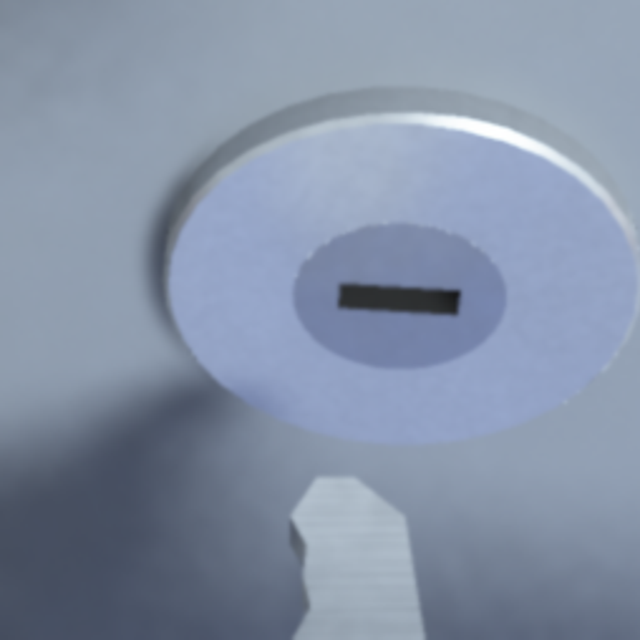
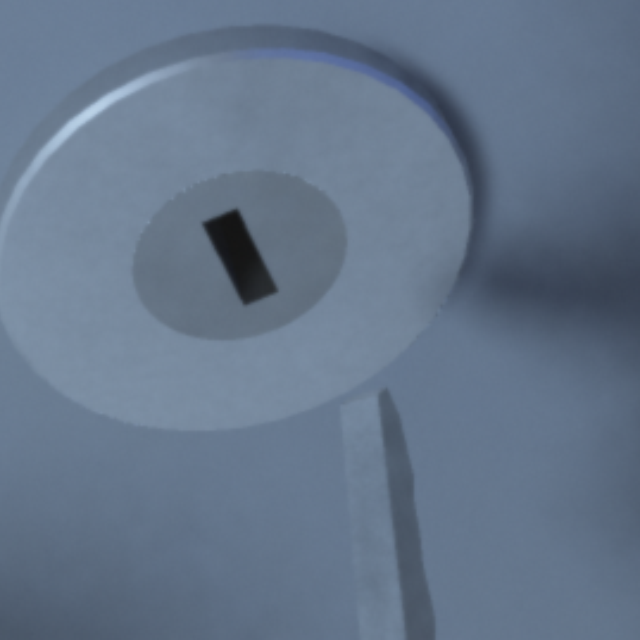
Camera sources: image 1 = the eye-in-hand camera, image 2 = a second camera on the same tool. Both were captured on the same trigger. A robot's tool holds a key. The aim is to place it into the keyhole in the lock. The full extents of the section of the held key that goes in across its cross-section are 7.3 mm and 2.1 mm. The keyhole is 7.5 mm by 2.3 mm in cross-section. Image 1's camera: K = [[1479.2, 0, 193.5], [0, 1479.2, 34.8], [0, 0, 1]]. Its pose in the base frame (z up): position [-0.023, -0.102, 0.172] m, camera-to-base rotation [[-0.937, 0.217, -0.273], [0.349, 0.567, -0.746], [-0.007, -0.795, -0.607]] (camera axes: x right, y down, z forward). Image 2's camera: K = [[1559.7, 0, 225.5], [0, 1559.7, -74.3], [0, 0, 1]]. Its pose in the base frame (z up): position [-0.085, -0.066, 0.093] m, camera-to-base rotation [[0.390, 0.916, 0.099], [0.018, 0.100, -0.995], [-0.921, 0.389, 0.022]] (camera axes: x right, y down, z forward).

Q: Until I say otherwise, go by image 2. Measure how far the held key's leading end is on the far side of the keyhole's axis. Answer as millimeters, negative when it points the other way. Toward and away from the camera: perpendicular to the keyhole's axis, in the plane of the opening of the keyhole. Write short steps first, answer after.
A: Image 2: tip at [375, 405], keyhole at [240, 257]
Image 1: tip at [334, 490], keyhole at [398, 298]
Let g be the gap along the axis, d the offset away from image 2's camera, and s the offset to the right in image 2
s ≈ 4.8 mm
In image 2 it looks 9.8 mm out along the axis: 0.68 g + 0.73 d - 0.03 s = 9.8
In image 1 it looks -4.0 mm across the axis (right is positive): -0.98 d - 0.2 s = -4.0
Solving: g = 11.3 mm, d = 3.1 mm
So: 3.1

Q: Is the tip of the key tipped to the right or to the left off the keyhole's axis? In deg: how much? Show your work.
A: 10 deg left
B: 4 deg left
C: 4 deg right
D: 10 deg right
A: Tip at [375, 405]
10 mm back along its center line: [392, 553]
If it were straight, that would be at [428, 554]
The difference has a component of 34.2 px to the left
At about 19.98 px/mm, that's 34.2 / 19.98 = 1.7 mm
Its back end leans asin(1.7 / 10) = 10° that way, so its tip points to the right
So: D

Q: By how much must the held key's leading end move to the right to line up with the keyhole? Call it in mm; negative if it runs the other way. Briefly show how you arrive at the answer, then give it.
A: Tip at [375, 405], keyhole at [240, 257]
Gap along the axis ≈ 11.3 mm
Pushed straight in, it lands at [326, 269]
Its miss has a component of 78.4 px to the right
Scale that way ≈ 16.34 px/mm
Offset = 78.4 / 16.34 = 4.8 mm
So: -4.8

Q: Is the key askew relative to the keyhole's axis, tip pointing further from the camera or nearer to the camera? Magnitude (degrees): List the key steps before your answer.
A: If it were straight, the key would be seen about 49° from end-on
It's seen about 45° from end-on
Its back end leans 49 - 45 = 4° nearer to the camera, so its tip points further from the camera
So: 4 deg further
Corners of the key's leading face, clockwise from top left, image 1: [317, 477], [354, 477], [352, 503], [315, 503]
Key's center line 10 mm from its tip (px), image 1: [350, 631]
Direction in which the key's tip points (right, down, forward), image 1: [0.00, -0.47, 0.88]
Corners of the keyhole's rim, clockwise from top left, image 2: [200, 222], [237, 207], [278, 291], [243, 305]
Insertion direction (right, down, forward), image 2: [-0.18, -0.48, 0.86]
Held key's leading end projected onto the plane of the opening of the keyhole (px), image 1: [337, 342]
